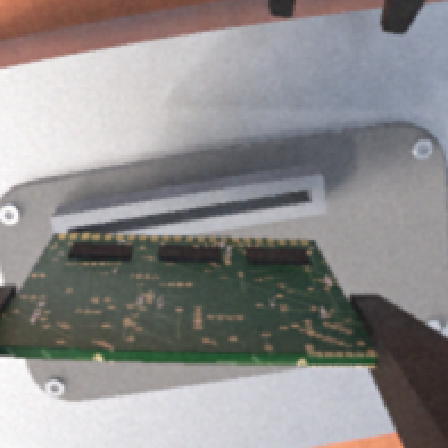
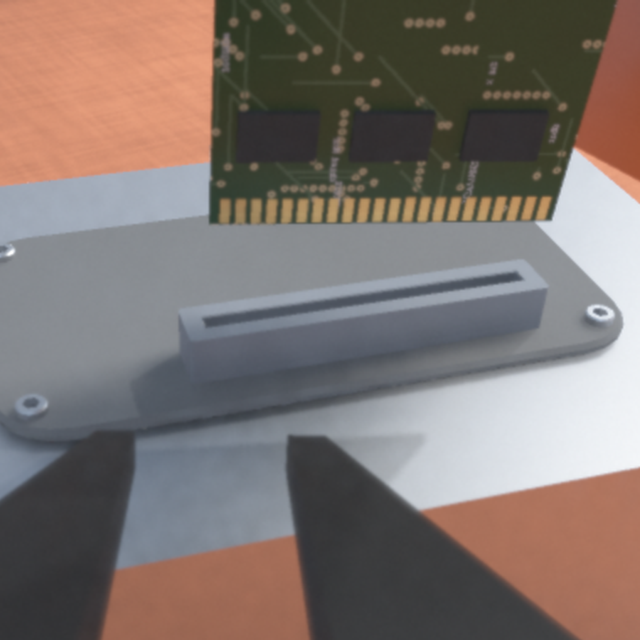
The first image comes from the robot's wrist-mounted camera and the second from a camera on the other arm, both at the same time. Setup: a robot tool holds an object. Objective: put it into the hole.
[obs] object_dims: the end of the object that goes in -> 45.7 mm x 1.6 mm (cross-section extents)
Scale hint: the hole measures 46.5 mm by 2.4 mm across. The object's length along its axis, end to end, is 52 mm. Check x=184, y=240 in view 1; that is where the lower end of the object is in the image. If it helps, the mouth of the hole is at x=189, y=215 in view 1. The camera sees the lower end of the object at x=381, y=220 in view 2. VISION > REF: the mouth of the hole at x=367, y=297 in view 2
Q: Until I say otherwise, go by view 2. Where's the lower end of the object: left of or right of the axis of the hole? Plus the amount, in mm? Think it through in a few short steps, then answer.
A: Leading end at x=381, y=220, hole at x=367, y=297
Gap along the axis ≈ 11.8 mm
Pushed straight in, it lands at x=373, y=295
Its miss has a component of 6.3 px right
Scale that way ≈ 7.26 px/mm
Offset = 6.3 / 7.26 = 0.9 mm
Final answer: right, 0.9 mm
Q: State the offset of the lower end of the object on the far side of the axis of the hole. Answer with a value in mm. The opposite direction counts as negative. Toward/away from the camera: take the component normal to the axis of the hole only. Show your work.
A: View 2: leading end at x=381, y=220, hole at x=367, y=297
View 1: leading end at x=184, y=240, hole at x=189, y=215
Let g be the gap along the axis, d the offset away from view 2's camera, and s the offset to the right in view 2
s ≈ 0.9 mm
In view 2 it looks 10.3 mm out along the axis: 0.84 g + 0.54 d = 10.3
In view 1 it looks 4.3 mm out along the axis: 0.33 g + 0.9 d - 0.29 s = 4.3
Solving: g = 11.8 mm, d = 0.7 mm
Final answer: 0.7
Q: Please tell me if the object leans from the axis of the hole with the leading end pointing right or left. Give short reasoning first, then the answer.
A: Leading end at x=381, y=220
20 mm back along its center line: x=404, y=80
If it were straight, that would be at x=397, y=72
The difference has a component of 8.2 px right
At about 8.45 px/mm, that's 8.2 / 8.45 = 1.0 mm
Its tail end leans asin(1.0 / 20) = 3° that way, so its leading end points left
Final answer: left
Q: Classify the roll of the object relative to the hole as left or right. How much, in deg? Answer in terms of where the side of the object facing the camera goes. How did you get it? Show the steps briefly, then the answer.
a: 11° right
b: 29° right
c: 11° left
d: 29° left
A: Across its leading end, its midline runs from x=211, y=222 to x=547, y=218
Matched to the hole, that would run from x=216, y=241 to x=535, y=200
So it's rolled about 11° left
Final answer: c
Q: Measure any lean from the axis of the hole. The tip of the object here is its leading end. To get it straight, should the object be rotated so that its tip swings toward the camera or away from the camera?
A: Toward the camera
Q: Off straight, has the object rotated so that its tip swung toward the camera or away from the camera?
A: Away from the camera
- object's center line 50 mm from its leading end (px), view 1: x=181, y=351
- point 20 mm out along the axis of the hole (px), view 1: x=191, y=255
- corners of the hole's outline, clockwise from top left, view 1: x=67, y=228, x=310, y=189, x=311, y=202, x=70, y=240
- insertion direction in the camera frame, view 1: [-0.04, -0.39, 0.92]
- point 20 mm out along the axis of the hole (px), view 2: x=380, y=164
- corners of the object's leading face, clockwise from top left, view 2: x=211, y=218, x=545, y=215, x=548, y=222, x=211, y=226
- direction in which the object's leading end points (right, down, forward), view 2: [-0.04, 0.71, 0.71]
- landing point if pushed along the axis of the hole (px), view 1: x=183, y=217
